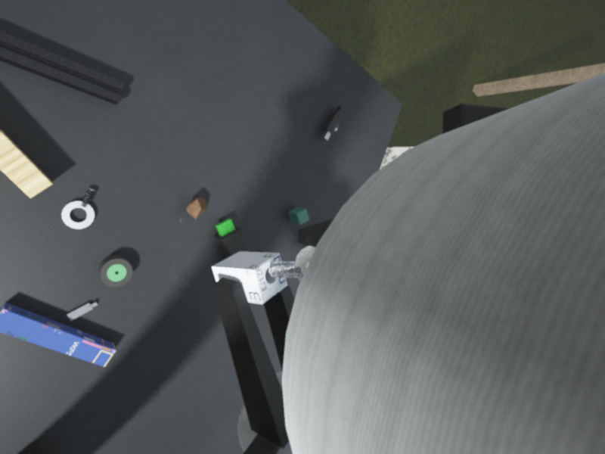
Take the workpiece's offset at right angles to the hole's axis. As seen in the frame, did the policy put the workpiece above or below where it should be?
Above
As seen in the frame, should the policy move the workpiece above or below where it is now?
Below
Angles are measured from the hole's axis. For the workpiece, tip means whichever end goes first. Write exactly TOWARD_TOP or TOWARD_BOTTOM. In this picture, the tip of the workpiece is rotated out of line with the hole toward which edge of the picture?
TOWARD_BOTTOM
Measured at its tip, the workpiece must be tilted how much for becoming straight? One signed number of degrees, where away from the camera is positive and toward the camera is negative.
+9°
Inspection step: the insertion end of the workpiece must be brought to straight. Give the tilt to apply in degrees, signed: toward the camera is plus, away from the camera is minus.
-9°
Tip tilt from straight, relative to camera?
9° toward the camera.
